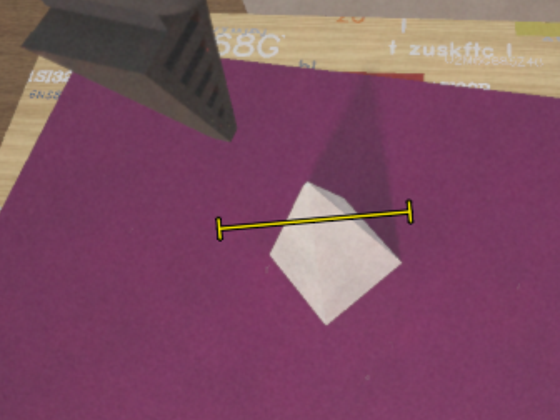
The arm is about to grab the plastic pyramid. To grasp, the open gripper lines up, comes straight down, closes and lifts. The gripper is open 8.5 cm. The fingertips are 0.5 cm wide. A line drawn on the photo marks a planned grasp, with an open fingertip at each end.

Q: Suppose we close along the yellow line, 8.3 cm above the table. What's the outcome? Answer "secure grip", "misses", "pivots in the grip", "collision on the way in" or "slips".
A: misses
